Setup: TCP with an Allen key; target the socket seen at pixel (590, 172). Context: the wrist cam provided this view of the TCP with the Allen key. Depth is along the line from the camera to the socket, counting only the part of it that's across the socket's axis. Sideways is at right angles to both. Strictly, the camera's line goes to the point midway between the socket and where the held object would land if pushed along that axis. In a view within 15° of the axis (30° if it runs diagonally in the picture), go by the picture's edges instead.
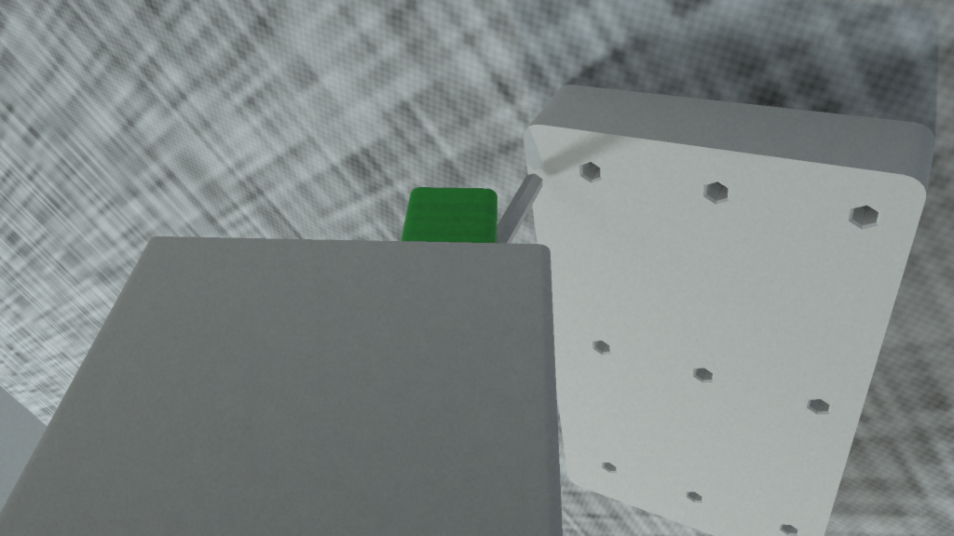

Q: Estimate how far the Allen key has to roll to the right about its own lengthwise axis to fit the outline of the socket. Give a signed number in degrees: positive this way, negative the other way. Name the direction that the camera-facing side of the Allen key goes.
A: -8

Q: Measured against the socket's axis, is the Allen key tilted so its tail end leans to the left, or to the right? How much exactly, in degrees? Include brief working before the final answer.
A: Tip at (535, 180)
20 mm back along its center line: (502, 237)
If it were straight, that would be at (496, 232)
The difference has a component of 7.9 px to the right
At about 4.65 px/mm, that's 7.9 / 4.65 = 1.7 mm
Its tail end leans asin(1.7 / 20) = 5° that way, so its tip points to the left
So: right, 5°

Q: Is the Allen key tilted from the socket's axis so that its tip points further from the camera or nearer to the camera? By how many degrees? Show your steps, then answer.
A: If it were straight, the Allen key would be seen about 44° from end-on
It's seen about 45° from end-on
Its tail end leans 45 - 44 = 1° further from the camera, so its tip points nearer to the camera
So: nearer, 1°

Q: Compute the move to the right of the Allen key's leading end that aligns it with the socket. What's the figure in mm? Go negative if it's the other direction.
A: 9.3

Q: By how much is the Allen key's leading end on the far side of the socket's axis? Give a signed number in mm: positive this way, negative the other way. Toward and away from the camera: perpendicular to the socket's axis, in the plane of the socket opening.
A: 9.4
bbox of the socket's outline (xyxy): [581, 163, 599, 180]
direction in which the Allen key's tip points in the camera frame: [0.40, -0.69, 0.60]
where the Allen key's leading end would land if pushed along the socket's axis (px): (539, 174)
